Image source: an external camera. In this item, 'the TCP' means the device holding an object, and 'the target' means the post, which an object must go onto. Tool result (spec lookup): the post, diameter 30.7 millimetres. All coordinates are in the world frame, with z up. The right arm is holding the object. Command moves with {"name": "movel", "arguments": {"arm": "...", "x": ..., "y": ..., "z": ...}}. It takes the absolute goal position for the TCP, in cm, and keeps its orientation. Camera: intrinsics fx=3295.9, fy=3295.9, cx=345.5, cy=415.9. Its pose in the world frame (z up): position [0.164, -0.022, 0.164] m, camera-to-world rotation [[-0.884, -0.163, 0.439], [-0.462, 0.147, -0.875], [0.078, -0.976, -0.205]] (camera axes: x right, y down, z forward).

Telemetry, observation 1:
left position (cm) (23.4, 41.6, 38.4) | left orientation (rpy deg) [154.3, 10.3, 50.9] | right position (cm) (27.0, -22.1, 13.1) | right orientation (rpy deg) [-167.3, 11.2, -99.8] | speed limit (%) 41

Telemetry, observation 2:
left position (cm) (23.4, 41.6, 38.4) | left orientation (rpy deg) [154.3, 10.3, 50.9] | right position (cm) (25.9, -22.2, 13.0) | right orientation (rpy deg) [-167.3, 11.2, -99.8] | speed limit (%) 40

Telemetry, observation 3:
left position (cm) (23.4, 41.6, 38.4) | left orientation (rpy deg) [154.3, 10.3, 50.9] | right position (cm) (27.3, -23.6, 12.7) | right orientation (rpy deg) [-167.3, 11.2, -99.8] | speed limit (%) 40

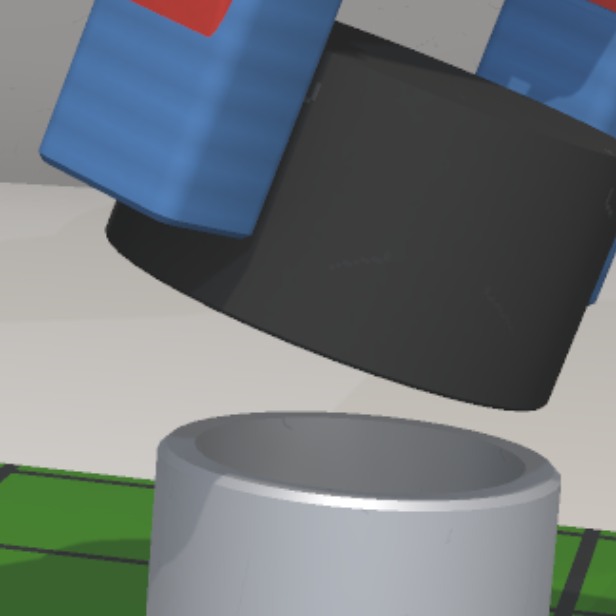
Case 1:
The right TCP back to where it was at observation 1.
{"name": "movel", "arguments": {"arm": "right", "x": 27.0, "y": -22.1, "z": 13.1}}

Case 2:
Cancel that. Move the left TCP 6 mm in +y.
{"name": "movel", "arguments": {"arm": "left", "x": 23.4, "y": 42.2, "z": 38.4}}
